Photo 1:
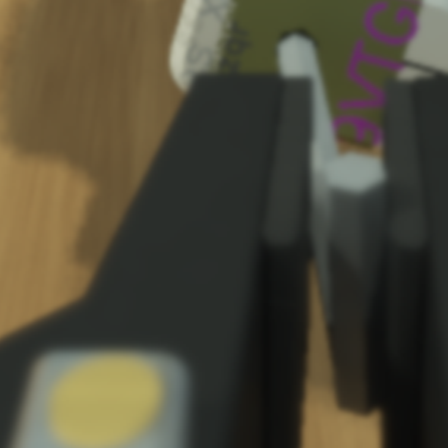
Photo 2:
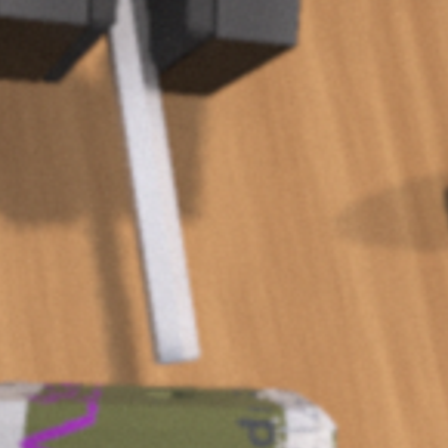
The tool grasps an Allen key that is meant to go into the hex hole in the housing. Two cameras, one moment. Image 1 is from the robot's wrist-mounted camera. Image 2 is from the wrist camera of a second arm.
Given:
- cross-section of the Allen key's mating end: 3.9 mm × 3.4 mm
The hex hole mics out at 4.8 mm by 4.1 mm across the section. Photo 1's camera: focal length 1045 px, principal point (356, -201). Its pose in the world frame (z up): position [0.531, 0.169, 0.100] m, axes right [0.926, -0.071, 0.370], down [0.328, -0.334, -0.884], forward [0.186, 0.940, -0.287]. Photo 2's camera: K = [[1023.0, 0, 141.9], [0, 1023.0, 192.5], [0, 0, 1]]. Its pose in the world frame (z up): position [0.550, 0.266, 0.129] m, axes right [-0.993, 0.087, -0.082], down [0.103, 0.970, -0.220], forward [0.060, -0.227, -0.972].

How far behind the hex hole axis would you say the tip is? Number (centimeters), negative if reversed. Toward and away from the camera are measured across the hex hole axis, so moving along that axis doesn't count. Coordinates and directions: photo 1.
-0.10

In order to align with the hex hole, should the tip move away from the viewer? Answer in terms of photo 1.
Yes
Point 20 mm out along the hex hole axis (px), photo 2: (177, 155)
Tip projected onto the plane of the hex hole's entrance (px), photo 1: (296, 39)
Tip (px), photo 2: (176, 362)
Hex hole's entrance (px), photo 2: (171, 394)
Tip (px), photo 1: (295, 50)
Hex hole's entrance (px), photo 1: (297, 49)
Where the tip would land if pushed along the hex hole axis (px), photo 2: (176, 396)

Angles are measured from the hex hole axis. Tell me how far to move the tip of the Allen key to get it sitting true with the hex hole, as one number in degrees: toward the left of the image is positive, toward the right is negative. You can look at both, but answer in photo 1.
-10°

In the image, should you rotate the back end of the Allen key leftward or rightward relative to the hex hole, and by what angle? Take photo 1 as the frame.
Leftward, 10°

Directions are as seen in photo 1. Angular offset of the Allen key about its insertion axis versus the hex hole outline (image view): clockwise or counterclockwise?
counterclockwise

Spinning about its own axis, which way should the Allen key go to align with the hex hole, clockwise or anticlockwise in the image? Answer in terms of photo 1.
It should go clockwise.
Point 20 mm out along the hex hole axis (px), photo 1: (283, 146)
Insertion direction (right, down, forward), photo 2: [-0.03, 0.99, -0.10]

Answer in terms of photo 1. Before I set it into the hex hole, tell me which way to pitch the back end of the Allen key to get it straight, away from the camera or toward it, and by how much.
Toward the camera by 3°

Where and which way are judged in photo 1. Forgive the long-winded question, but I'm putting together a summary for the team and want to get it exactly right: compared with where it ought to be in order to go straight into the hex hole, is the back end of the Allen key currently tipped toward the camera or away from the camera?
Away
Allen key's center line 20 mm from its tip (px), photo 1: (319, 168)
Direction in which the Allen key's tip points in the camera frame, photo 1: [-0.16, -0.26, 0.95]
